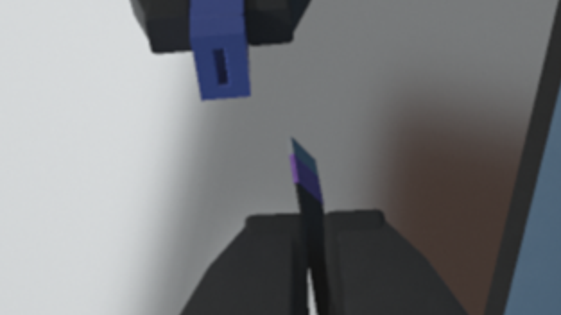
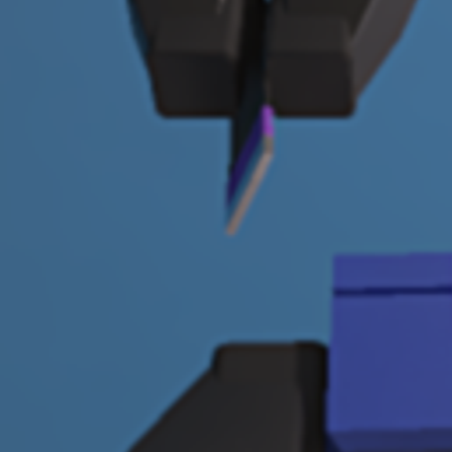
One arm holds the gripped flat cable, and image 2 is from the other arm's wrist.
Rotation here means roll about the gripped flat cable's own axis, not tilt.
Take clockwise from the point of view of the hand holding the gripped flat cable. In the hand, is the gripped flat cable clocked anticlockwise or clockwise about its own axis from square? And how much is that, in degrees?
anticlockwise, 26°

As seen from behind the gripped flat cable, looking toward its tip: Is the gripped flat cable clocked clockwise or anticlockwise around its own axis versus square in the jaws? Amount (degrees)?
anticlockwise, 26°

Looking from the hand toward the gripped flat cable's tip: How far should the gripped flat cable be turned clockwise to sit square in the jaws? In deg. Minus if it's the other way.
+26
